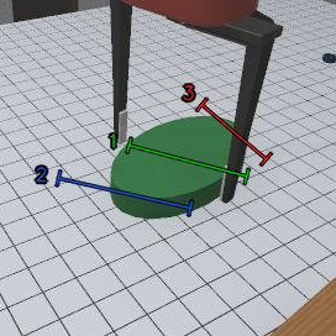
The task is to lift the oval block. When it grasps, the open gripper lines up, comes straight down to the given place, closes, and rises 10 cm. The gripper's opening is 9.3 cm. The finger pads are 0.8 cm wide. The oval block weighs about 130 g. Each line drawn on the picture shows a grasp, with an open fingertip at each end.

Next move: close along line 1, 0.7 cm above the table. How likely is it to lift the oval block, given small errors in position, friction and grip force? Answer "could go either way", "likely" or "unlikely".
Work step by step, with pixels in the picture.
Open fingertips: (129, 145) and (246, 176)
Way in: clear.
The fingers overlap it by 1.1 cm from their tips.
Width at the pads: 7.9 cm
Once gripped, the pads press on it about 10° from head-on.
Weight: about 130 g
Center of mass: (181, 161), 0.7 cm horizontally from the middle of where it's gripped
The pads can hold that.
Answer: likely
